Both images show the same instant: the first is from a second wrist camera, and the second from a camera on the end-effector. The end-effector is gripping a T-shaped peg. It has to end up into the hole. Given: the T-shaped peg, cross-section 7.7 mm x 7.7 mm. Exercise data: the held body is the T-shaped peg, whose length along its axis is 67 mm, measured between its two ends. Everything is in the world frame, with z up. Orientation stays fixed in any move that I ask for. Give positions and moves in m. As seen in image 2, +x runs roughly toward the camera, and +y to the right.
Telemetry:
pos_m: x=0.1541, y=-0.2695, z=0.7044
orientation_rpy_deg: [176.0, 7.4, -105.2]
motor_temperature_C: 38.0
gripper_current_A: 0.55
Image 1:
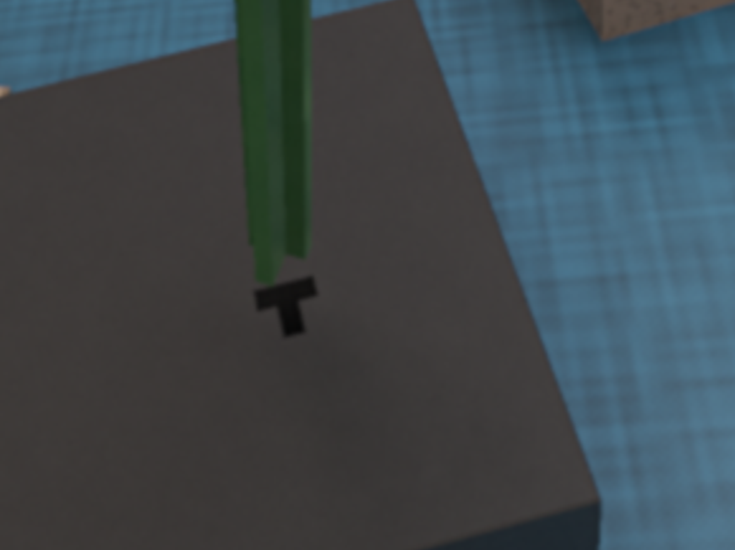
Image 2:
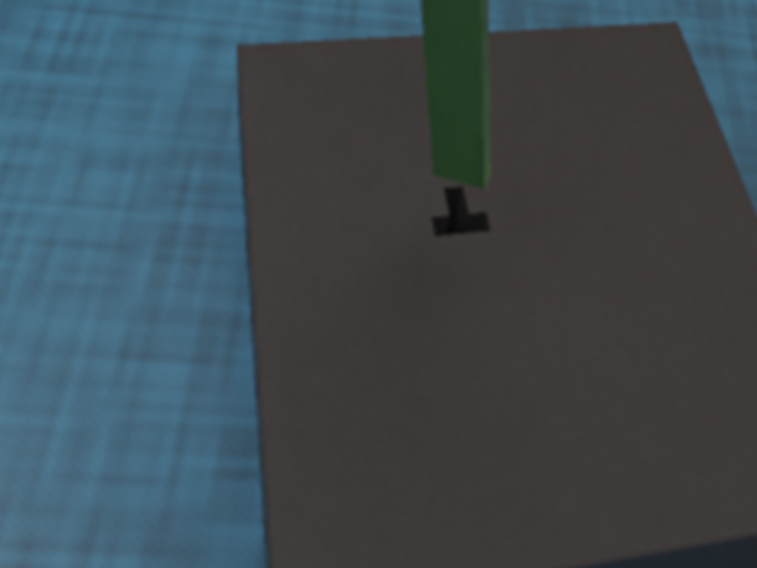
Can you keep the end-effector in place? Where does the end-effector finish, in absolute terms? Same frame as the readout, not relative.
x=0.1541, y=-0.2695, z=0.7044

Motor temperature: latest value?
38.0 C

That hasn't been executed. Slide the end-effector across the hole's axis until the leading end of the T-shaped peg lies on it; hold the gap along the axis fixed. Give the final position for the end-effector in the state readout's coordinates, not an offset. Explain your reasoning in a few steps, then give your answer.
Now at x=0.1541, y=-0.2695, z=0.7044
Move by x=0.0001, y=0.0000, z=0.0000
x: 0.1541 + 0.0001 = 0.1542
y: -0.2695 + 0.0000 = -0.2695
z: 0.7044 + 0.0000 = 0.7044
Answer: x=0.1542, y=-0.2695, z=0.7044
